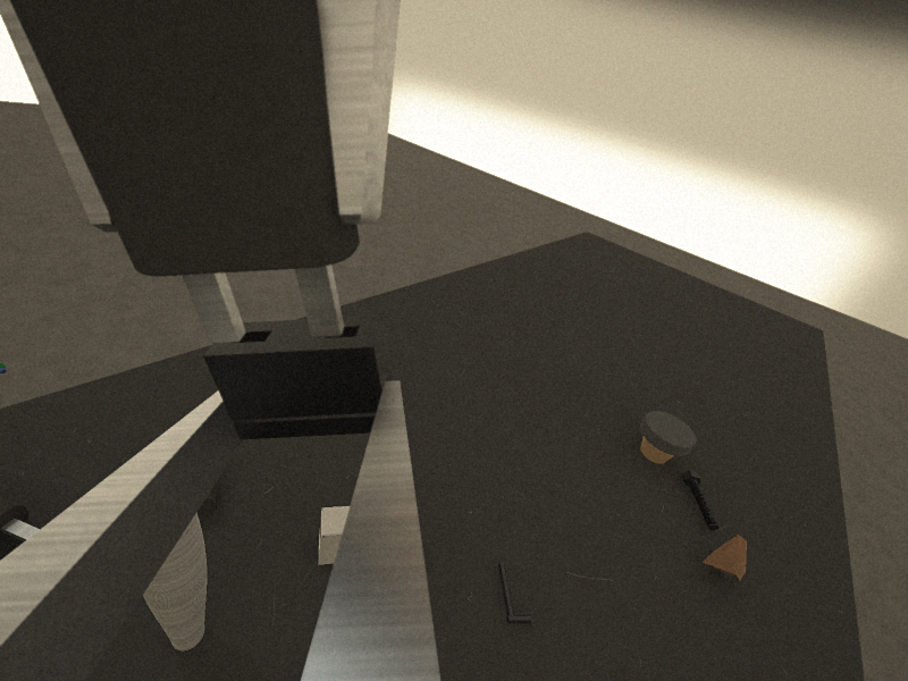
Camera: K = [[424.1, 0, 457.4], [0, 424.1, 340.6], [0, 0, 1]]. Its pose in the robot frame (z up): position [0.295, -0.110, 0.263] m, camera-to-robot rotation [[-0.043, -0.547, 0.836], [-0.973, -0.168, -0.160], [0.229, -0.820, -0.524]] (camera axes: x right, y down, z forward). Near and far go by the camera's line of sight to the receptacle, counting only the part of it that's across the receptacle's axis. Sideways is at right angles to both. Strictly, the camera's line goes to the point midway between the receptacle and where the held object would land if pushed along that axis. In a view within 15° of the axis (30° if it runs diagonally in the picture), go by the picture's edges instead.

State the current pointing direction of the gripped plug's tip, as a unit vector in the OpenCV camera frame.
[0.04, 0.85, 0.52]
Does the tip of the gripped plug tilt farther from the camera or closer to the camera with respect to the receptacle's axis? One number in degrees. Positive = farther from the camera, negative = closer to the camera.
0
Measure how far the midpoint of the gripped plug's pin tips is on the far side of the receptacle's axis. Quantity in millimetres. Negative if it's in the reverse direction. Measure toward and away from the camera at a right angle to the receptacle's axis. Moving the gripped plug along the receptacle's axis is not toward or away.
-8.2
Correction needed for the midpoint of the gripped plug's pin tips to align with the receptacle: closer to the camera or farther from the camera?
Farther
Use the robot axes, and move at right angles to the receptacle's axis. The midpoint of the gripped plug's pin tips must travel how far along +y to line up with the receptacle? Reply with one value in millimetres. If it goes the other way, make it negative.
-0.5
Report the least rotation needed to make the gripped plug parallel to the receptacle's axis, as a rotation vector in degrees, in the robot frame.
[-1, 0, 0]
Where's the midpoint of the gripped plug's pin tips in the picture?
(279,336)
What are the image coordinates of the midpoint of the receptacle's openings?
(298,334)
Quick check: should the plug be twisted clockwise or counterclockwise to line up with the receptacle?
clockwise
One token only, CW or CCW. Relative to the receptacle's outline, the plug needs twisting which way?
CW
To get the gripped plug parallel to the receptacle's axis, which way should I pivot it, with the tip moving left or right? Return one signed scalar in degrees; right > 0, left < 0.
1
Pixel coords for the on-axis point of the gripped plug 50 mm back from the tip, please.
(198,69)
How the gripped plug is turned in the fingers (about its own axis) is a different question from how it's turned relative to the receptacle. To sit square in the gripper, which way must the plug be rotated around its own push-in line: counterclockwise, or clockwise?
It must be rotated clockwise, by 5 degrees.
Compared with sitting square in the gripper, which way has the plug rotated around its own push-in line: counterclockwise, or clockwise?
It has rotated counterclockwise, by 5 degrees.
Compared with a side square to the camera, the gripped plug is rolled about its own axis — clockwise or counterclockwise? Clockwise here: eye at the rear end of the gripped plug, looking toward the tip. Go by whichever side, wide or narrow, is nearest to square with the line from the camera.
Clockwise
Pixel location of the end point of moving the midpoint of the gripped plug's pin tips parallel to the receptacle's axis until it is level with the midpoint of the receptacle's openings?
(285,355)
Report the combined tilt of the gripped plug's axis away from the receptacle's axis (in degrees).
1 degree
